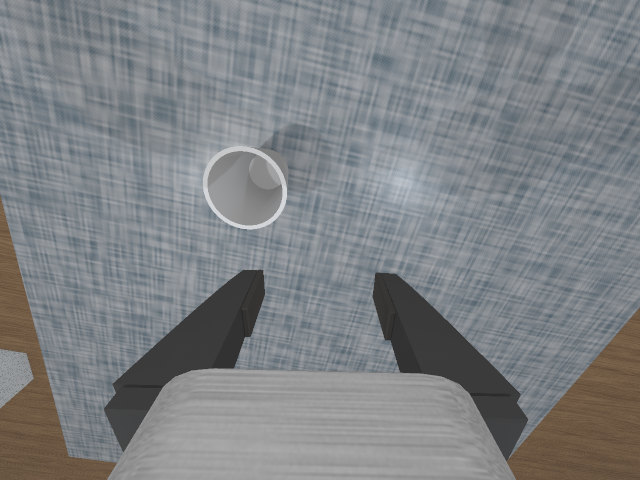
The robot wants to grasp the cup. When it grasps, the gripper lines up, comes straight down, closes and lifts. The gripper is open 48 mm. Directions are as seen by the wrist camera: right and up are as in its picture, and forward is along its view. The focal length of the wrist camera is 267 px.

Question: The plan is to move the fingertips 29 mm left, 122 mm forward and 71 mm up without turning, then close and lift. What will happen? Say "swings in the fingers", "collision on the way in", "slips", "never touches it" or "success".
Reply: success
